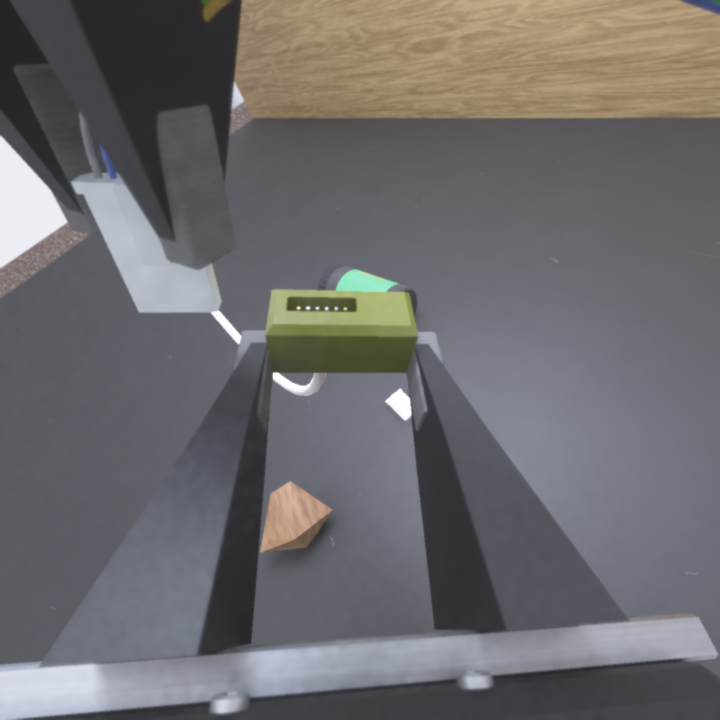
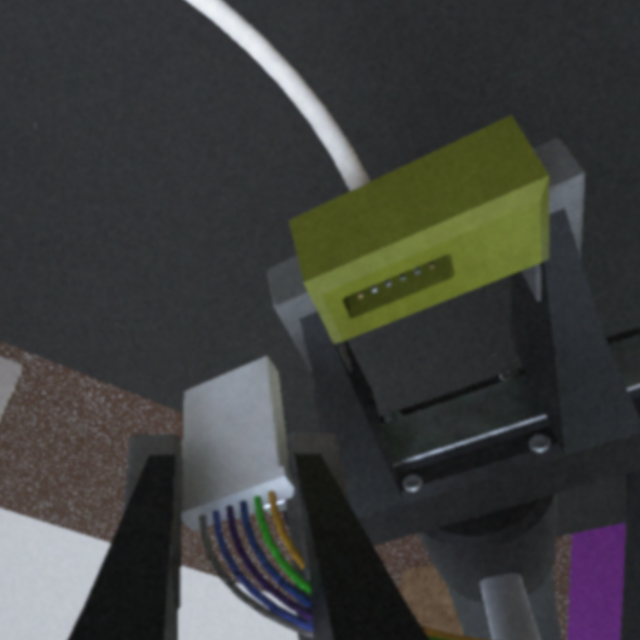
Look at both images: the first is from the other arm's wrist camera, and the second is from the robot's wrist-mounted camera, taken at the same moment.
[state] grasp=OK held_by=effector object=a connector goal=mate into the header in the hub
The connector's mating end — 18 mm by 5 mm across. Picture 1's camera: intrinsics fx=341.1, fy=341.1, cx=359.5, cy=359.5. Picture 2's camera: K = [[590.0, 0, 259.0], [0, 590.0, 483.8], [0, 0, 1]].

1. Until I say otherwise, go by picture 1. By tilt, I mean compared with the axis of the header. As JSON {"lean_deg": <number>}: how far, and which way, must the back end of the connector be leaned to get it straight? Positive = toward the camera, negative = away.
{"lean_deg": 8}
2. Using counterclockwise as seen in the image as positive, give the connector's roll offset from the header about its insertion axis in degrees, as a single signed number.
2
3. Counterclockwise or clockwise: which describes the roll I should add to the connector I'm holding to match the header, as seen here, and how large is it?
Clockwise, 2°.
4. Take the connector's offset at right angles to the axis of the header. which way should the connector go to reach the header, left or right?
right
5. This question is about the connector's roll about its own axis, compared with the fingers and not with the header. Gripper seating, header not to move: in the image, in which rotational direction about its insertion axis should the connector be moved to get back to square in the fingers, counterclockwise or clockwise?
Clockwise
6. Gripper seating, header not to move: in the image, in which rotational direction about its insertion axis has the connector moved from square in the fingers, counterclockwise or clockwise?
Counterclockwise
